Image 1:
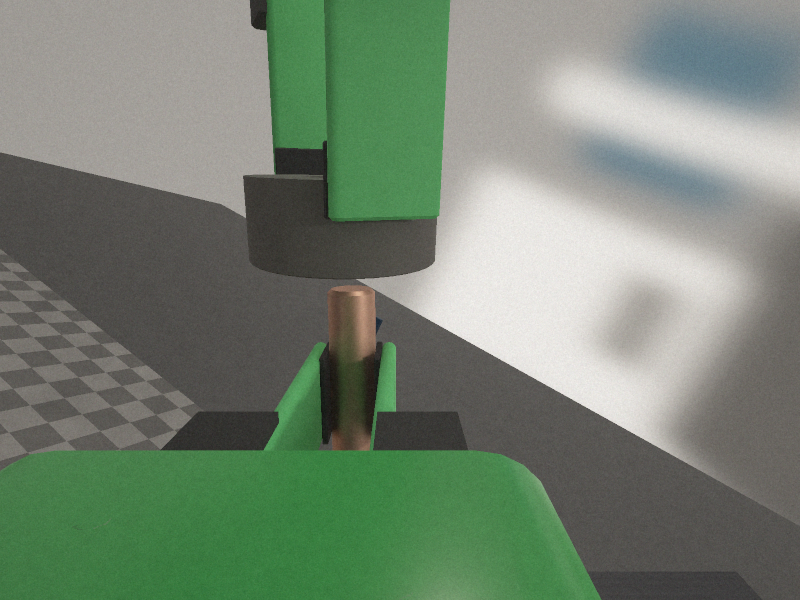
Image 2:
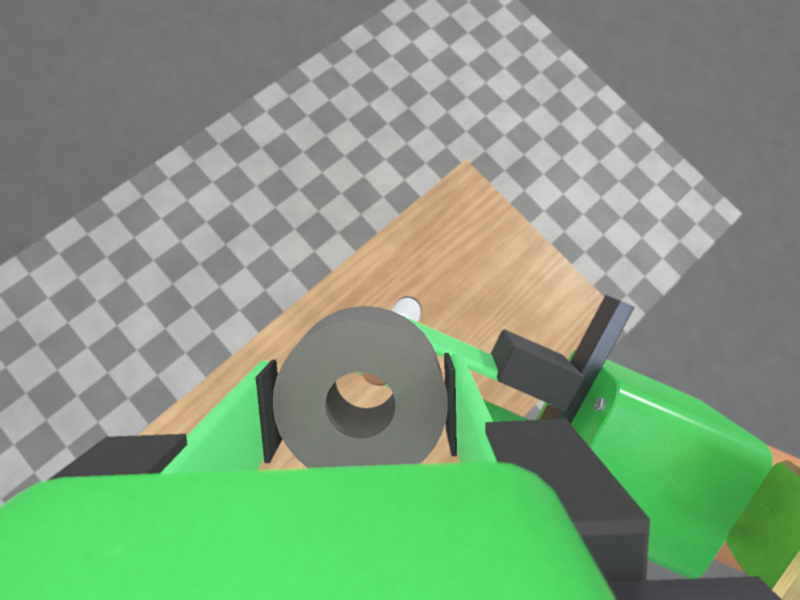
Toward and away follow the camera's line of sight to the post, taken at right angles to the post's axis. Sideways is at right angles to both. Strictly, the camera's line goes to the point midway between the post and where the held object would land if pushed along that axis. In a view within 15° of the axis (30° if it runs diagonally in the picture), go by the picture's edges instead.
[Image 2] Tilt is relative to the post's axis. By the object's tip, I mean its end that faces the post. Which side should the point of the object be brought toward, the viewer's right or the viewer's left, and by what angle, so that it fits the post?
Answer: The viewer's right, 6°

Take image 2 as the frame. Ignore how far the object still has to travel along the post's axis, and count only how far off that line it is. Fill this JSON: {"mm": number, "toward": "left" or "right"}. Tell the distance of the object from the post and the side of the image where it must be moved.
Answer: {"mm": 1.9, "toward": "right"}

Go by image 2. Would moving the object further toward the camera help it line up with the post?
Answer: Yes

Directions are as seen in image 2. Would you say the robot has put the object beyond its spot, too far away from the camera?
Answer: Yes

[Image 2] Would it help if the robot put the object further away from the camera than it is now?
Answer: No
